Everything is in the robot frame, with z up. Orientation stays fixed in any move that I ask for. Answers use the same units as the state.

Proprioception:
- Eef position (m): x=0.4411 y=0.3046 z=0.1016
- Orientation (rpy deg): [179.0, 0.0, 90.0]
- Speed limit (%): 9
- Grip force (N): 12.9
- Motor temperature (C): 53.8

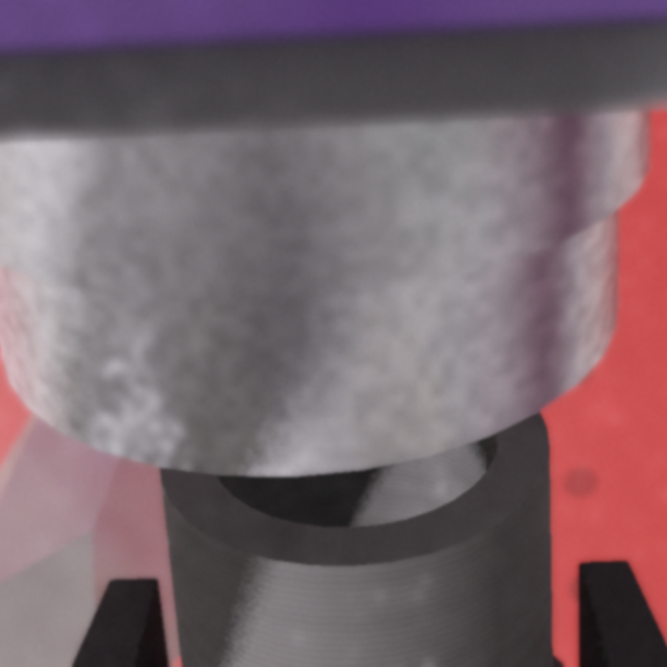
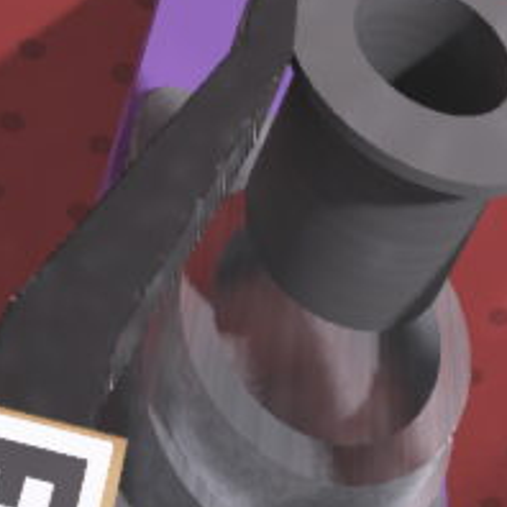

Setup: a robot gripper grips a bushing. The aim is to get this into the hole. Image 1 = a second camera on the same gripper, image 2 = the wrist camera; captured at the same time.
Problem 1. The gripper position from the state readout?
x=0.4411 y=0.3046 z=0.1016

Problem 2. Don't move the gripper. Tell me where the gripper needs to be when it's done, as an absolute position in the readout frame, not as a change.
x=0.4411 y=0.3046 z=0.1016
